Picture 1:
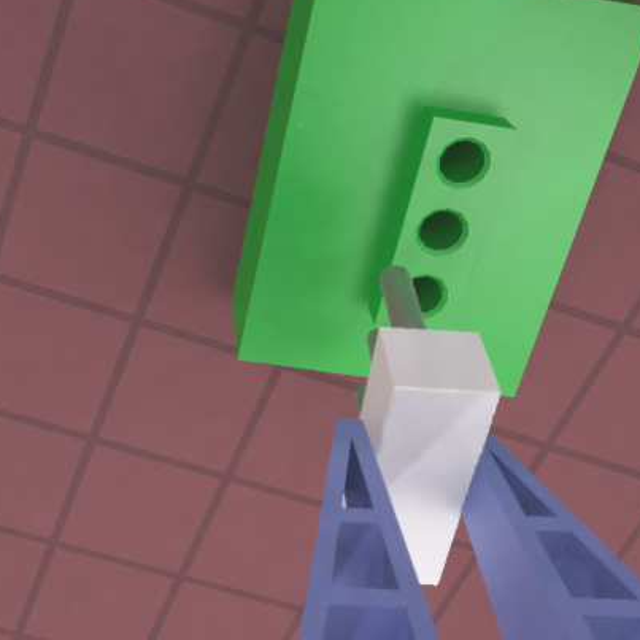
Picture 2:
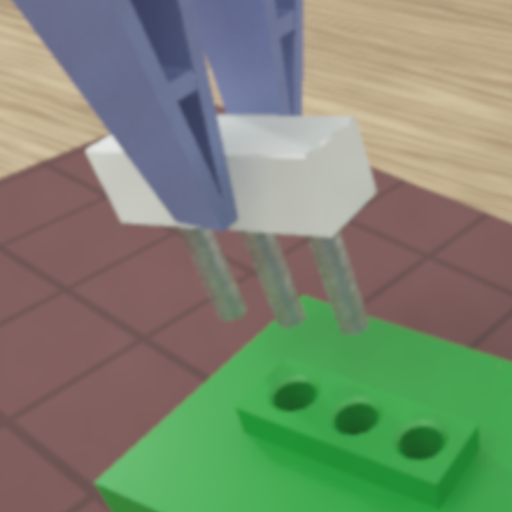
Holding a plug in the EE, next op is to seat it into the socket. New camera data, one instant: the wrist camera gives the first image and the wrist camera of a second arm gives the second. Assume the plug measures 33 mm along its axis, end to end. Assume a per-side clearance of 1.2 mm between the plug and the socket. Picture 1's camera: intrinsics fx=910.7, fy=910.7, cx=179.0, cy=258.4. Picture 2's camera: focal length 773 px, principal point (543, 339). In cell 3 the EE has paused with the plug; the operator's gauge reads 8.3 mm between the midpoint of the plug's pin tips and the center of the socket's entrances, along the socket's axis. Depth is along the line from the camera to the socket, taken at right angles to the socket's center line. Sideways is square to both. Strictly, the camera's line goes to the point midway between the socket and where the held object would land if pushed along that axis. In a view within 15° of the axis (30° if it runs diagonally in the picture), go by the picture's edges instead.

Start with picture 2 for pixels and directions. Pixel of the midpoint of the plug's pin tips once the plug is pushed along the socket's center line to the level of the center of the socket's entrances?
(301, 356)

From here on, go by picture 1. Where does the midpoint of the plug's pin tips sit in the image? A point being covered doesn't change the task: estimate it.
(381, 338)

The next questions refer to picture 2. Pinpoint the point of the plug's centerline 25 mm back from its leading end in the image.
(238, 182)

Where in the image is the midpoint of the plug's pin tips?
(291, 319)

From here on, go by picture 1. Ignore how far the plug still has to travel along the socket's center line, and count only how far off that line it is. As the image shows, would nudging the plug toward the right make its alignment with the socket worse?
No

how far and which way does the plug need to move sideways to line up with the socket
16.0 mm right

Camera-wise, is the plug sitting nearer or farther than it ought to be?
farther

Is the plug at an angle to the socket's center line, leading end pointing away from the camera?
No

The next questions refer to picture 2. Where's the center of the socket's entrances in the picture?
(355, 415)

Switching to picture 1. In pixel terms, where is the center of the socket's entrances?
(442, 232)

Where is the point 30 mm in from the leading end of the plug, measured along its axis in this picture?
(414, 480)

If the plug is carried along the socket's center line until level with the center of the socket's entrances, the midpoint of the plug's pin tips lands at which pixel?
(371, 313)

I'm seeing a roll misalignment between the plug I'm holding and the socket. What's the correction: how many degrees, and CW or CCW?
6° CW

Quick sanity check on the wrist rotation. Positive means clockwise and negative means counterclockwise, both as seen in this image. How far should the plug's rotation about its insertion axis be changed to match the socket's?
6°

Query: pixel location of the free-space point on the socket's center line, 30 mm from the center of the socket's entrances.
(499, 324)

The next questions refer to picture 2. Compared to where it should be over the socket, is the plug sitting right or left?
left

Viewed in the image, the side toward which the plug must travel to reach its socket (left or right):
Right

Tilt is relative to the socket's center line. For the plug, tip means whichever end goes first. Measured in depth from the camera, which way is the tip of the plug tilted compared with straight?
Toward the camera
